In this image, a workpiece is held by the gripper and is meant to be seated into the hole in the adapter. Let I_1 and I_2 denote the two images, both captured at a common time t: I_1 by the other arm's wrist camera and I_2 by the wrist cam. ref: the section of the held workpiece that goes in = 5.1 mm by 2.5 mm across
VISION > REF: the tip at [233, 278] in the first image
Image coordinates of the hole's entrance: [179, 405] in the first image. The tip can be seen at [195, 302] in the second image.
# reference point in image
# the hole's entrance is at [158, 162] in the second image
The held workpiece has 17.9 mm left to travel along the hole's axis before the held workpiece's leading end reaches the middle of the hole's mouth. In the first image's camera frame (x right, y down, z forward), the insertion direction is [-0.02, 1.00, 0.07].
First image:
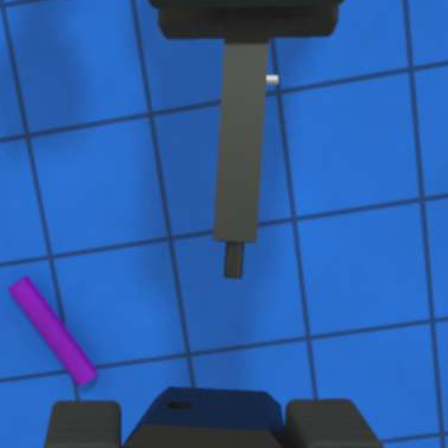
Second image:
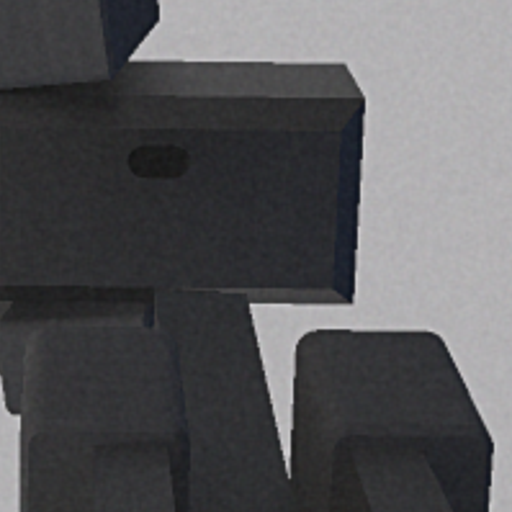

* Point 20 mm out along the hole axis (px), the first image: [183, 261]
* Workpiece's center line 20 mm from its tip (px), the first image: [241, 133]
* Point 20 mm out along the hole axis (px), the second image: [169, 233]
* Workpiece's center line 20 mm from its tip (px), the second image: [212, 408]
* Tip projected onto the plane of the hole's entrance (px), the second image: [184, 232]
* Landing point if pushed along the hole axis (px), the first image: [228, 404]
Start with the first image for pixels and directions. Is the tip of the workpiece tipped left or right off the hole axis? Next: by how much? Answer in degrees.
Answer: 1° left
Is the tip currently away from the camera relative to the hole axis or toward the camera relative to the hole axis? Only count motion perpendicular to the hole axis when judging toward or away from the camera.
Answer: Away
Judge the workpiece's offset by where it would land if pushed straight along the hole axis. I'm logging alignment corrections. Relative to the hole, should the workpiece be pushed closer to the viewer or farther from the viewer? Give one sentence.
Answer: It should be pushed closer to the viewer.
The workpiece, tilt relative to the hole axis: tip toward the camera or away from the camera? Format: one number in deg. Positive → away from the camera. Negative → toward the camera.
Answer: 0
